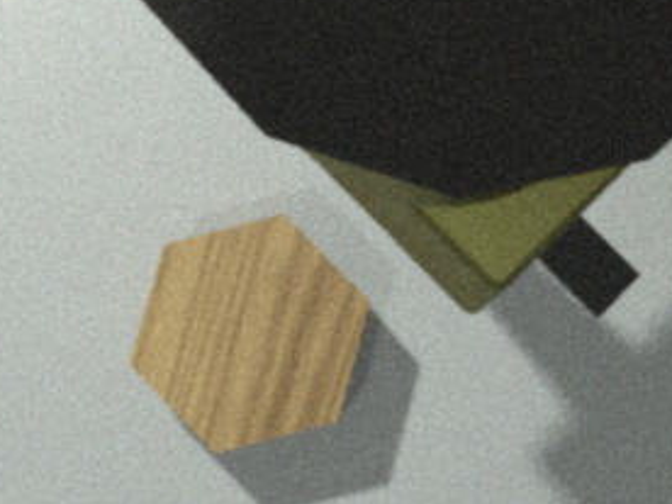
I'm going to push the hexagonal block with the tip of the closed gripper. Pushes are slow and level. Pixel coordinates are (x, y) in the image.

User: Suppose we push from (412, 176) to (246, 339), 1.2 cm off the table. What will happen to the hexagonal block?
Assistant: It slides along with almost no turn.
